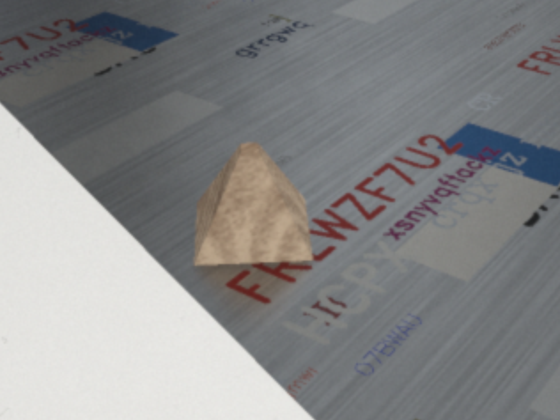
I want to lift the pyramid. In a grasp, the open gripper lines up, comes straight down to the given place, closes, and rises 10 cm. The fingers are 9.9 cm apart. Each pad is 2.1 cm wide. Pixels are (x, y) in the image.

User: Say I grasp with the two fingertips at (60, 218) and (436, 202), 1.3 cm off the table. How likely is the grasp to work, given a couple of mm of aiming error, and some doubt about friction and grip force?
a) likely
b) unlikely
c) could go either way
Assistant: c
